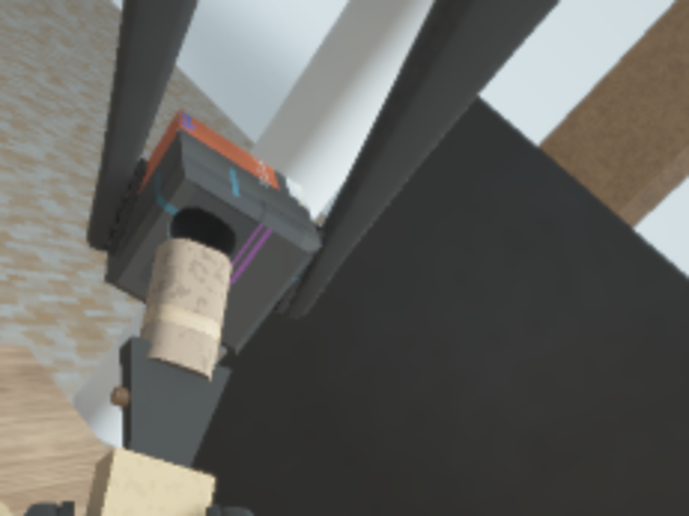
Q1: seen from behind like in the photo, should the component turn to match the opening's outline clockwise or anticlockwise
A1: clockwise

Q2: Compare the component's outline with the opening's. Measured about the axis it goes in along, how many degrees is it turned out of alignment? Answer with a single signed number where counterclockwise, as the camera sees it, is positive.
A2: +6 degrees

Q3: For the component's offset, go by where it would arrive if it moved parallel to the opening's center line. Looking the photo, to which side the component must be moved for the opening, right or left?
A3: Right

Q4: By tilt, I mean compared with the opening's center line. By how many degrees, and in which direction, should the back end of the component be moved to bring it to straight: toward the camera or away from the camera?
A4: 31°, toward the camera

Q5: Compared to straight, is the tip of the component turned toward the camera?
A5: Yes

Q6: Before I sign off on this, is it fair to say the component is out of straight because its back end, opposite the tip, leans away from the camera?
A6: Yes

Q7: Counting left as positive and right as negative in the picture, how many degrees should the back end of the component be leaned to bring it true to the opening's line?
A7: -13°

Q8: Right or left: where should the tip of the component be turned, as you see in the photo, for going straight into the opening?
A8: left

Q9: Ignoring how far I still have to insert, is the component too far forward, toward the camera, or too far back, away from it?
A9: It's too far forward.

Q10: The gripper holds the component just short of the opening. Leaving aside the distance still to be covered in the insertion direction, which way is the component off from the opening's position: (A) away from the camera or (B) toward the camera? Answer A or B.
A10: B

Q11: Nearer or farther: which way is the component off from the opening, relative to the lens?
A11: Nearer
